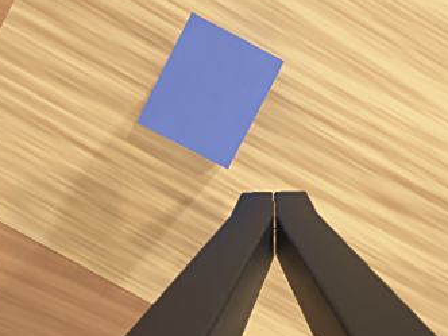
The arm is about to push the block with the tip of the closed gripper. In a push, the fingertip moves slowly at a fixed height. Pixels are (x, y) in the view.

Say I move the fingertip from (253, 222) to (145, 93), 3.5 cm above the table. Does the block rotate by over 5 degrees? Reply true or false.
true
